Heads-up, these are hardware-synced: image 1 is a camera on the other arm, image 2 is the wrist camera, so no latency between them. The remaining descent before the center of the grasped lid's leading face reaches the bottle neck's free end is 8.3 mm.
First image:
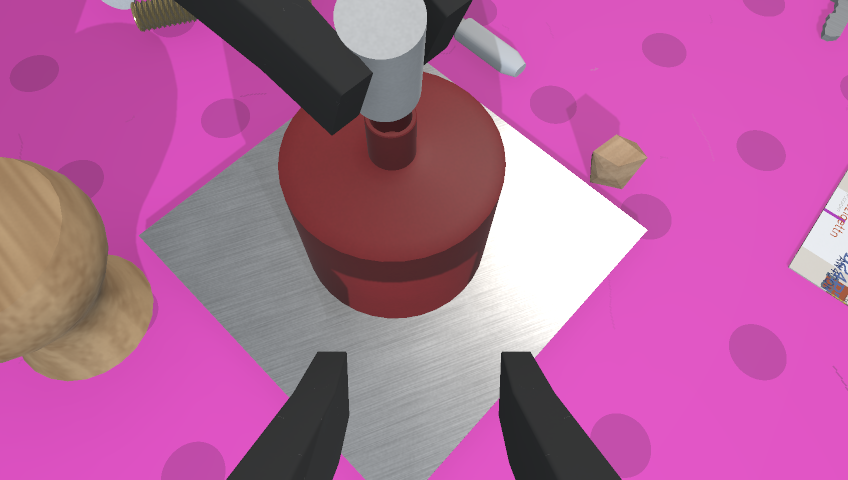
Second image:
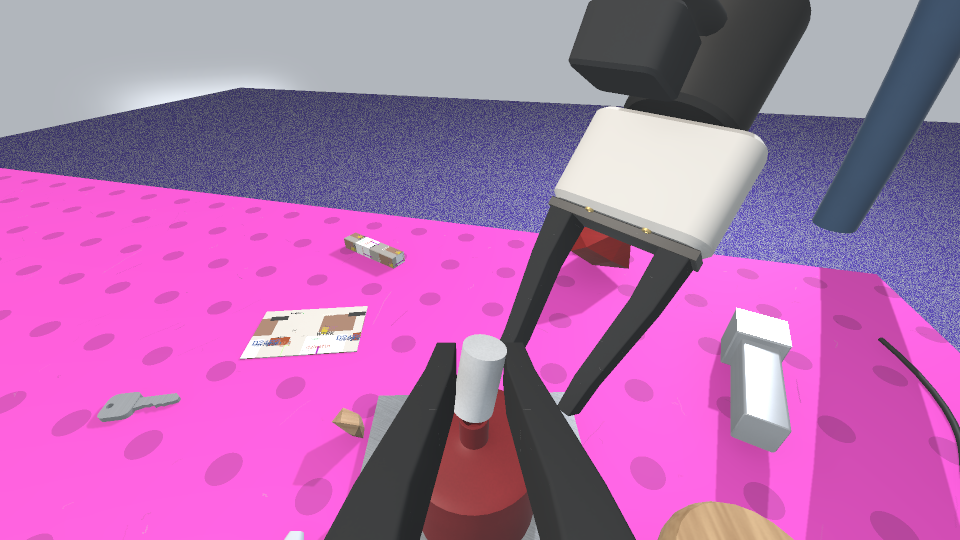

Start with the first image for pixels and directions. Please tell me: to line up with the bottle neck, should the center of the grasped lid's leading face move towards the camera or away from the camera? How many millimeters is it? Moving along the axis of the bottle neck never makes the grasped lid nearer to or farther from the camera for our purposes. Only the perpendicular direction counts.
1.7 mm towards
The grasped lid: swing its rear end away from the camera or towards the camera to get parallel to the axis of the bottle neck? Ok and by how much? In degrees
14 deg away
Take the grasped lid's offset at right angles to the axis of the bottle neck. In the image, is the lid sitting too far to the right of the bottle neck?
No
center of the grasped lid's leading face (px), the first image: [384, 88]
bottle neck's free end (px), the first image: [390, 115]
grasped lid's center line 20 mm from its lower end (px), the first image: [382, 44]
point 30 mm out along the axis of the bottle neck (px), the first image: [385, 22]
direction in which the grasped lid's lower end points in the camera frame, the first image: [-0.04, 0.18, 0.98]
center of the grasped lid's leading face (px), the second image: [472, 407]
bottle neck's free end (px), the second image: [473, 415]
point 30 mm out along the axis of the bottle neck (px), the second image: [473, 367]
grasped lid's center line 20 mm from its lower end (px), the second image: [480, 368]
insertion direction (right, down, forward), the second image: [0.00, 0.83, 0.56]
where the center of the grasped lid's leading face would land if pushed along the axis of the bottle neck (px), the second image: [472, 419]
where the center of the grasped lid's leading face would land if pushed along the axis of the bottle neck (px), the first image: [386, 110]
